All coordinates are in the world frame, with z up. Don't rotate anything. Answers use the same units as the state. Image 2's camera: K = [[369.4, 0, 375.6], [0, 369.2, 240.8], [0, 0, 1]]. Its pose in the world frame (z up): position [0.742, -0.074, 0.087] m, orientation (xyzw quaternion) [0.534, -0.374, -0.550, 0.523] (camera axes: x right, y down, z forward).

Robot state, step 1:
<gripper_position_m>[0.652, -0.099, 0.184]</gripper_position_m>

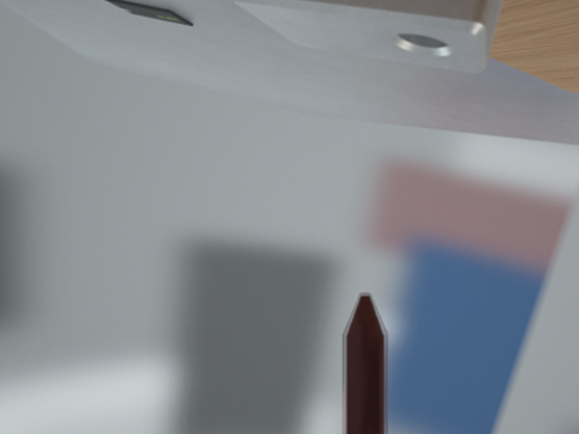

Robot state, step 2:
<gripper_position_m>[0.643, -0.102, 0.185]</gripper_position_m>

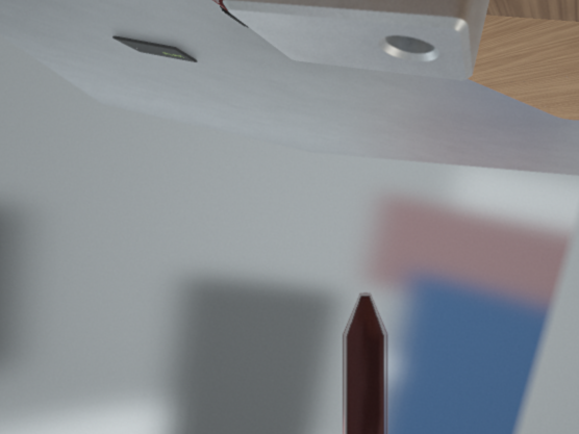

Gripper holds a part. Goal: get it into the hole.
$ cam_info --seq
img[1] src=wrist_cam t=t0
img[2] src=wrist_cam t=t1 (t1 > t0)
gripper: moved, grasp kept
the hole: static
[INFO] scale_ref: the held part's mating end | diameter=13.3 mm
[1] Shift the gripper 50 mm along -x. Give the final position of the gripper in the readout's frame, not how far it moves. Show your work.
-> Now at [0.643, -0.102, 0.185]
Move by [-0.050, 0.000, 0.000]
x: 0.643 - 0.050 = 0.593
y: -0.102 + 0.000 = -0.102
z: 0.185 + 0.000 = 0.185
Final answer: [0.593, -0.102, 0.185]
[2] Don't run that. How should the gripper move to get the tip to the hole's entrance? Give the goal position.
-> [0.639, -0.101, 0.116]
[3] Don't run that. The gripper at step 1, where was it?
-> [0.652, -0.099, 0.184]
